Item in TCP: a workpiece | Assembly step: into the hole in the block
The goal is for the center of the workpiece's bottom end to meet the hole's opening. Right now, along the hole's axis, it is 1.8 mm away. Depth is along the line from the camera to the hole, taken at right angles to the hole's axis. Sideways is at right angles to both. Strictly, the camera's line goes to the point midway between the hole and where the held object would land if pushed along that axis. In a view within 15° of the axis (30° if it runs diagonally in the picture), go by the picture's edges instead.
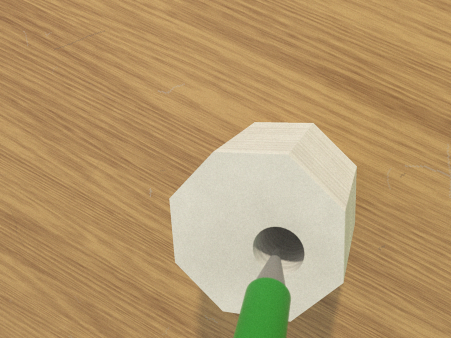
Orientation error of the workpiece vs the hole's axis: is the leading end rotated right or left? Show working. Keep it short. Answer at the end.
Leading end at [277, 250]
30 mm back along its center line: [267, 301]
If it were straight, that would be at [255, 292]
The difference has a component of 14.6 px right
At about 3.25 px/mm, that's 14.6 / 3.25 = 4.5 mm
Its tail end leans asin(4.5 / 30) = 9° that way, so its leading end points left
So: Left
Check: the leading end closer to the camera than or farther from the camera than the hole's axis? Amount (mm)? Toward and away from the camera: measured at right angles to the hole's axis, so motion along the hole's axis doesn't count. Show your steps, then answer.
Leading end at [277, 250], hole at [278, 251]
Gap along the axis ≈ 1.8 mm
Pushed straight in, it lands at [278, 247]
Its miss has a component of 2.8 px closer to the camera
Scale that way ≈ 2.33 px/mm
Offset = 2.8 / 2.33 = 1.2 mm
So: 1.2 mm closer
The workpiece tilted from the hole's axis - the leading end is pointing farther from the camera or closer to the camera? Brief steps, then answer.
Leading end at [277, 250]
30 mm back along its center line: [267, 301]
If it were straight, that would be at [255, 292]
The difference has a component of 3.3 px farther from the camera
At about 2.66 px/mm, that's 3.3 / 2.66 = 1.2 mm
Its tail end leans asin(1.2 / 30) = 2° that way, so its leading end points closer to the camera
So: Closer
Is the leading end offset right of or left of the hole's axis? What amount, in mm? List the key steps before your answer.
Leading end at [277, 250], hole at [278, 251]
Gap along the axis ≈ 1.8 mm
Pushed straight in, it lands at [278, 247]
Its miss has a component of 1.5 px left
Scale that way ≈ 2.7 px/mm
Offset = 1.5 / 2.7 = 0.6 mm
So: 0.6 mm left
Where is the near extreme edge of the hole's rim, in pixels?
[288, 230]
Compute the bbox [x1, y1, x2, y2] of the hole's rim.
[252, 226, 304, 274]
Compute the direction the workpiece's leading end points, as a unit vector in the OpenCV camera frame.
[0.20, -0.38, 0.90]
